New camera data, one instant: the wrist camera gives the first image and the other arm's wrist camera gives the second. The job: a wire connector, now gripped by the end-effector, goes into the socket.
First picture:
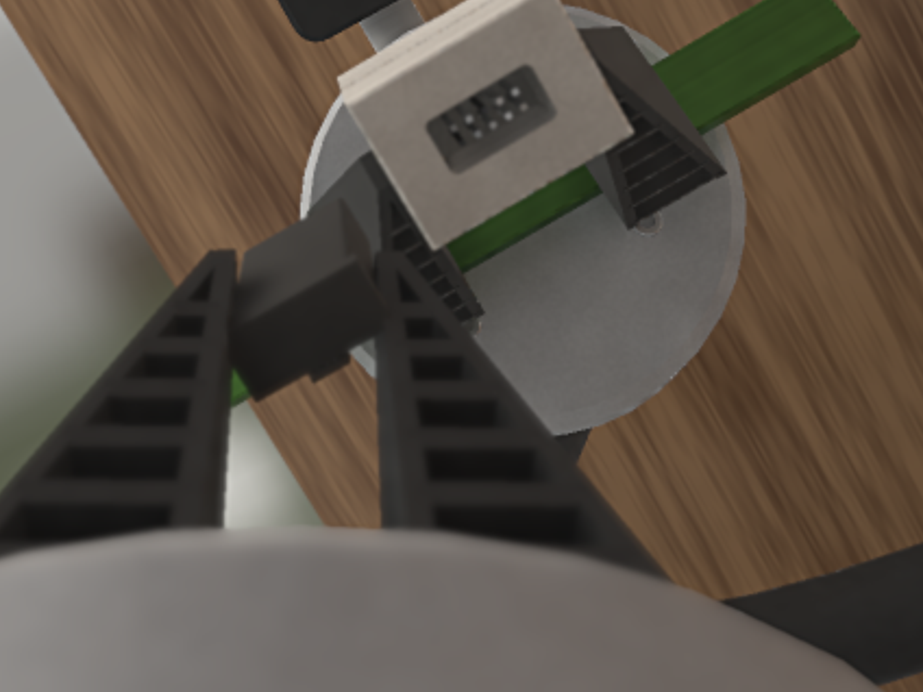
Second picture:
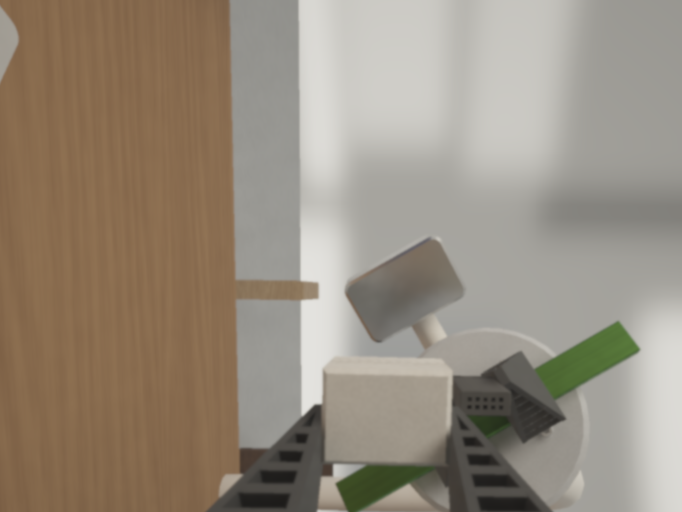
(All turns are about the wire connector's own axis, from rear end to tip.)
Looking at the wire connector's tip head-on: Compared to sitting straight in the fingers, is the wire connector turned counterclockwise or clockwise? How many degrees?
31 deg clockwise
